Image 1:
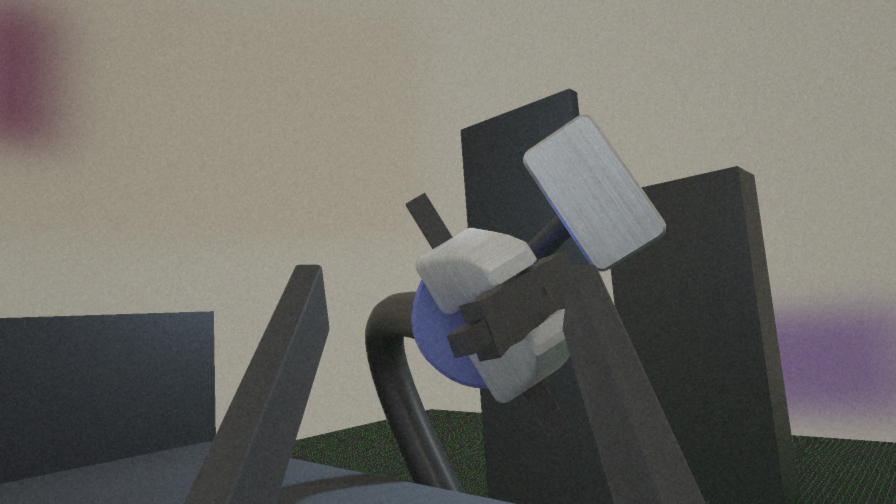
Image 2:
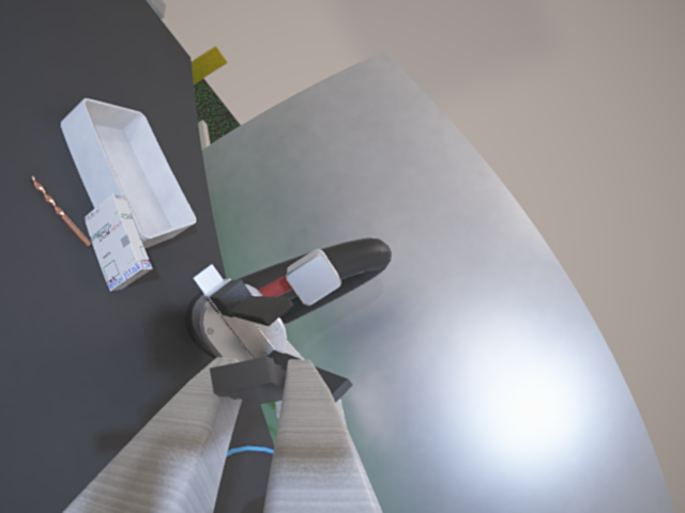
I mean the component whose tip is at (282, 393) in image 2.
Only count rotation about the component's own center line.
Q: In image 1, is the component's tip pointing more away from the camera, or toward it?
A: toward
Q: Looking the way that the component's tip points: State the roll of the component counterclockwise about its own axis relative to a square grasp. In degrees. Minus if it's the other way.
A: 13
